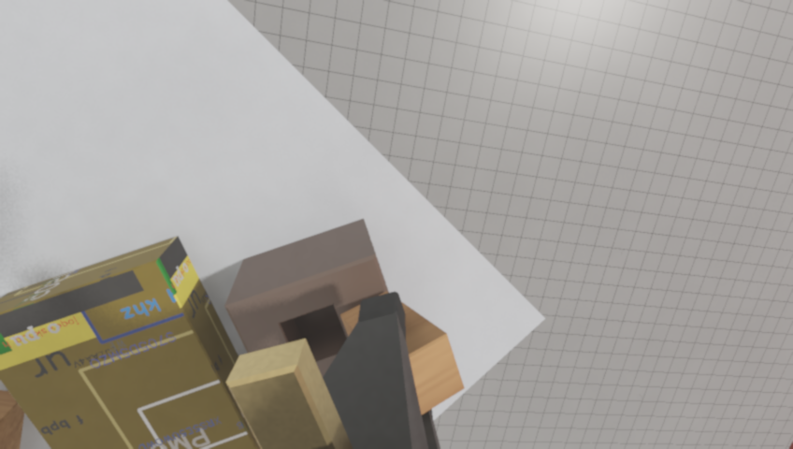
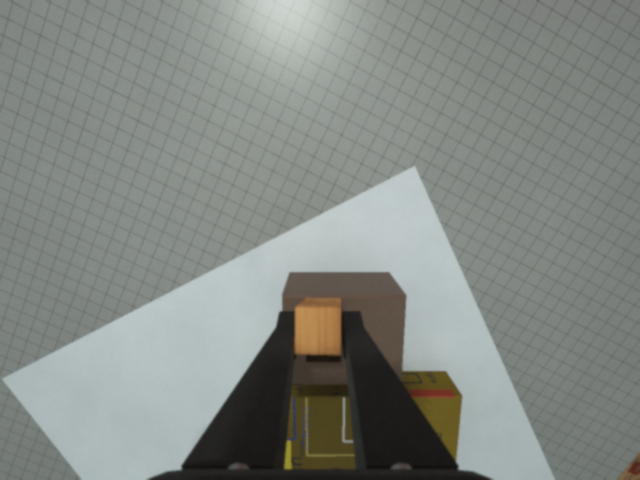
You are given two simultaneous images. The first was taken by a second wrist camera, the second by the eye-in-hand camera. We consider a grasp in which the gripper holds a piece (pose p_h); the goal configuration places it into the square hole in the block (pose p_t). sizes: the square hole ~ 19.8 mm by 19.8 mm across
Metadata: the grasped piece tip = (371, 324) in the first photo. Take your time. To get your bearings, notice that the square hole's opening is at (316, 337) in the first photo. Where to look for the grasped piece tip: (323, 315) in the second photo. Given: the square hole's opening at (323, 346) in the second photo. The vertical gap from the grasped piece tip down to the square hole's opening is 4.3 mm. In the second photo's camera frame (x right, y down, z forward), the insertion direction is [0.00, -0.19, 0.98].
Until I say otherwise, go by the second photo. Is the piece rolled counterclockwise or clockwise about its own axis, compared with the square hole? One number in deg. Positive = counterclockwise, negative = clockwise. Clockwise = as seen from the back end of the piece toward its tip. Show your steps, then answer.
Across its tip, its midline runs from (307, 315) to (339, 315)
Matched to the square hole, that would run from (307, 315) to (339, 315)
So it's rolled about 0°
Answer: 0
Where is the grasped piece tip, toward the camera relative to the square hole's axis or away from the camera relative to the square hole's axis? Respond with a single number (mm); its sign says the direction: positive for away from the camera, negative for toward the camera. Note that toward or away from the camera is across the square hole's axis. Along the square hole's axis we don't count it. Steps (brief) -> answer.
The second photo: tip at (323, 315), square hole at (323, 346)
The first photo: tip at (371, 324), square hole at (316, 337)
Let g be the gap along the axis, d the offset away from the second photo's camera, and s the offset to the right in the second photo
s ≈ 0.7 mm
In the second photo it looks -15.6 mm out along the axis: 0.5 g + 0.87 d = -15.6
In the first photo it looks 19.3 mm across the axis (right is positive): -0.93 d + 0.36 s = 19.3
Solving: g = 4.4 mm, d = -20.5 mm
Answer: -20.5
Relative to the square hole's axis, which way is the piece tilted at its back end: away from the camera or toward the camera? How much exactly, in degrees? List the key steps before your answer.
Tip at (323, 315)
30 mm back along its center line: (320, 325)
If it were straight, that would be at (324, 344)
The difference has a component of 18.1 px toward the camera
At about 2.11 px/mm, that's 18.1 / 2.11 = 8.6 mm
Its back end leans asin(8.6 / 30) = 17° that way, so its tip points away from the camera
Answer: 17° toward
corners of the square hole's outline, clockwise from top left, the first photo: (279, 323), (333, 305), (351, 350), (299, 368)
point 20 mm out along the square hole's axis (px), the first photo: (316, 370)
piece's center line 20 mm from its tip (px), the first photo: (394, 345)
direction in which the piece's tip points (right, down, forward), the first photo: [-0.40, -0.14, 0.90]
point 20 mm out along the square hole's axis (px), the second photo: (323, 367)
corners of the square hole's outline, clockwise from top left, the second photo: (305, 329), (341, 329), (340, 362), (305, 362)
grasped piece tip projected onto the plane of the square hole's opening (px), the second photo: (323, 311)
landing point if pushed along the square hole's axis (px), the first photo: (370, 318)
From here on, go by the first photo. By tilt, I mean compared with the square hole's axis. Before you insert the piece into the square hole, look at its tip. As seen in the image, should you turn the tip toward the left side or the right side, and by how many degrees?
The right side, 15 degrees
